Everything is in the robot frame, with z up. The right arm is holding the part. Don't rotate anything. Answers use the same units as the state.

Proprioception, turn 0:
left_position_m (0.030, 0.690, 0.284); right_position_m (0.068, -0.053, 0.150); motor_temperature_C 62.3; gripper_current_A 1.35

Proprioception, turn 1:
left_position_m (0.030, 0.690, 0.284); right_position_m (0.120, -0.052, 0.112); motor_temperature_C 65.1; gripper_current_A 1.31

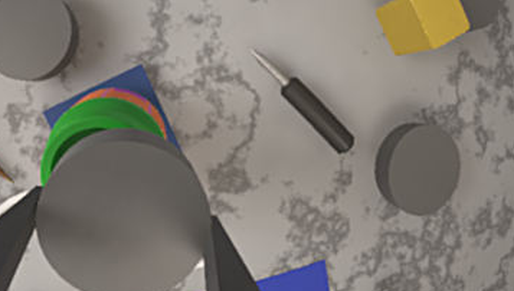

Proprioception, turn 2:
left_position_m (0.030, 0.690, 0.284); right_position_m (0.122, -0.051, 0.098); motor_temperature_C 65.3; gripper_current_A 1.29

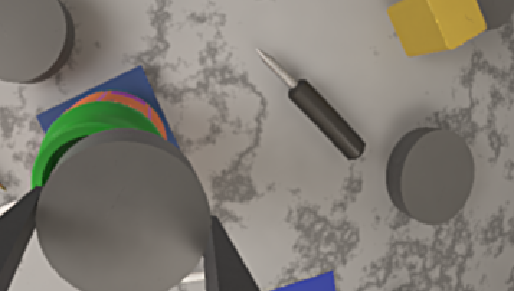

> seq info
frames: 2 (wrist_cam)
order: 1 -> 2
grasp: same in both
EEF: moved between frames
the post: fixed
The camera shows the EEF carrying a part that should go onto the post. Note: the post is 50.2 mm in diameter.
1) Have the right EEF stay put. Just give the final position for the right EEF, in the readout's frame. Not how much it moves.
(0.122, -0.051, 0.098)
